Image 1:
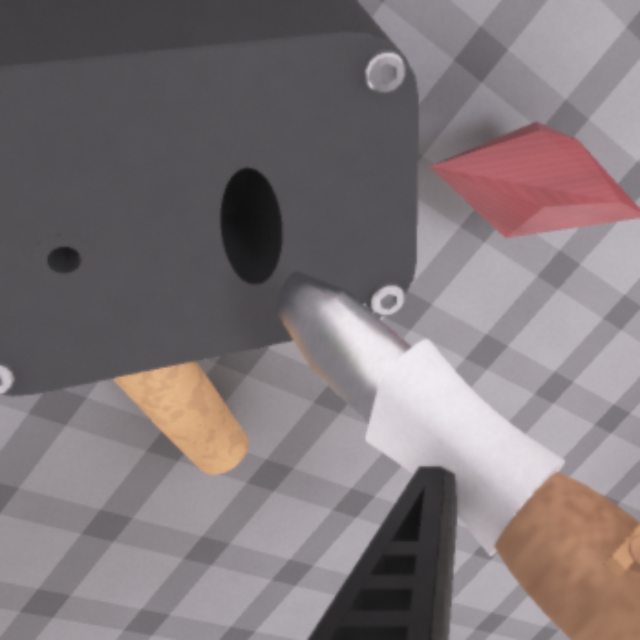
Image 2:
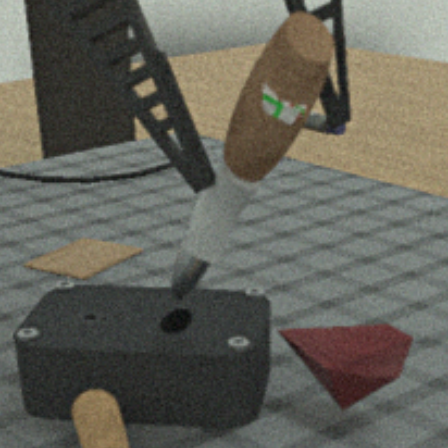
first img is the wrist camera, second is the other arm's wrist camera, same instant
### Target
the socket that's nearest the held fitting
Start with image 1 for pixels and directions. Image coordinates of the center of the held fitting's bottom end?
[290, 296]
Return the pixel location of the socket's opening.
[252, 228]
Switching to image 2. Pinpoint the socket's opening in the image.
[176, 321]
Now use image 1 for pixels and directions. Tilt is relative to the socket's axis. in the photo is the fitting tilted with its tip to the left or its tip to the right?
left
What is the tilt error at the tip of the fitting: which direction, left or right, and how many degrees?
Left, 20°
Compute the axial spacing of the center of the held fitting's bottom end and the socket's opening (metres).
0.0116
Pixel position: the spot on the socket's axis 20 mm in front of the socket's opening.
[289, 307]
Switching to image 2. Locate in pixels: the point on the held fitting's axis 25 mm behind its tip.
[214, 218]
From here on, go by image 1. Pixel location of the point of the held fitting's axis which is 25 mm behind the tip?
[419, 413]
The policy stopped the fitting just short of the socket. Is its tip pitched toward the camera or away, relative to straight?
Its tip is pitched toward the camera.
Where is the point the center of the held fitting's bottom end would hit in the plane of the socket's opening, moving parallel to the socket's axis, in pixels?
[268, 251]
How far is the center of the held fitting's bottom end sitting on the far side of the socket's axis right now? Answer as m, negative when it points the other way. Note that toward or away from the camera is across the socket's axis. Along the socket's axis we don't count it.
0.0048
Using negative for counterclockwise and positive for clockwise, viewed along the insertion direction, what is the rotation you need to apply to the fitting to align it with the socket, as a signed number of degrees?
+4°
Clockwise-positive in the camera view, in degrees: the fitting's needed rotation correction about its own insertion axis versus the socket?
4°
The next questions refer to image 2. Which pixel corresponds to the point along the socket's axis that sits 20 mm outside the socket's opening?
[173, 250]
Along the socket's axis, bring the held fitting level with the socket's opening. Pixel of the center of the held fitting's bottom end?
[180, 327]
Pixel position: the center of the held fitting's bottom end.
[179, 286]
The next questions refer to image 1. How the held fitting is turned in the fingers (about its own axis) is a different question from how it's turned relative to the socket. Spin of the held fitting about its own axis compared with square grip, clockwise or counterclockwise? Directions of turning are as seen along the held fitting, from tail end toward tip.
Clockwise
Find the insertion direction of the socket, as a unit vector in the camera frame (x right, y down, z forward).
[-0.42, -0.62, 0.66]
